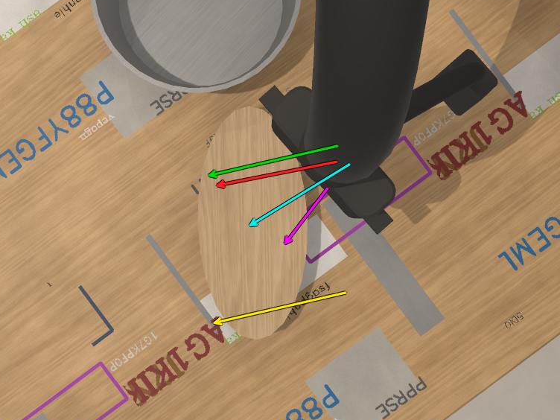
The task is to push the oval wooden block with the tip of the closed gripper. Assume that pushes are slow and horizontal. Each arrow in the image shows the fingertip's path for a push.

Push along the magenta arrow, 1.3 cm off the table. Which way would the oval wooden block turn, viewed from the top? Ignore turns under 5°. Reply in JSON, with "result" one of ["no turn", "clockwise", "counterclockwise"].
{"result": "clockwise"}
